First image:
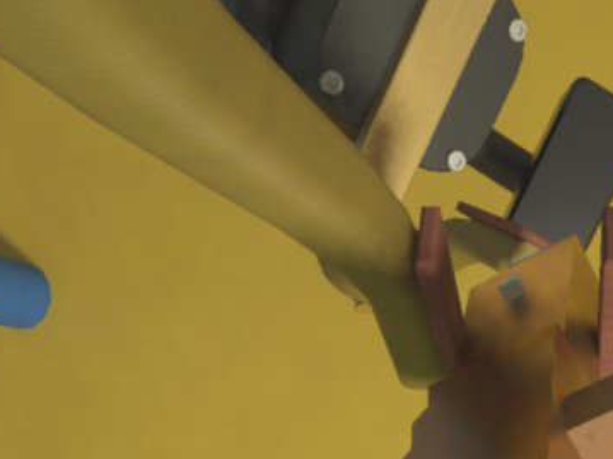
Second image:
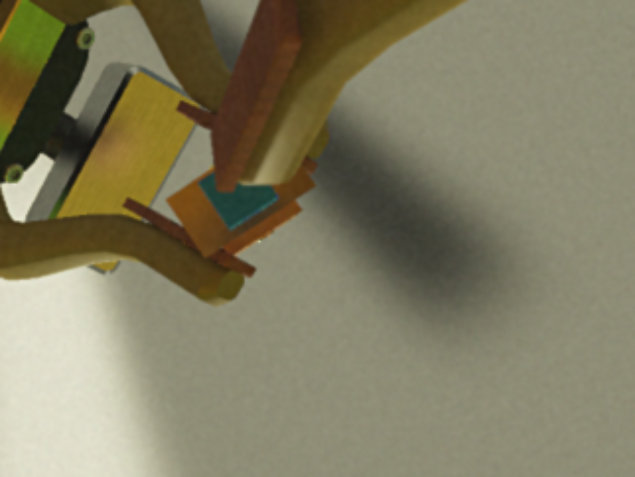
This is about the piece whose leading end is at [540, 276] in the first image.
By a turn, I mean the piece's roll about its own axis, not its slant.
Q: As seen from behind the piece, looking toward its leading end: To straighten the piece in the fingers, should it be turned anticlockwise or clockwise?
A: clockwise
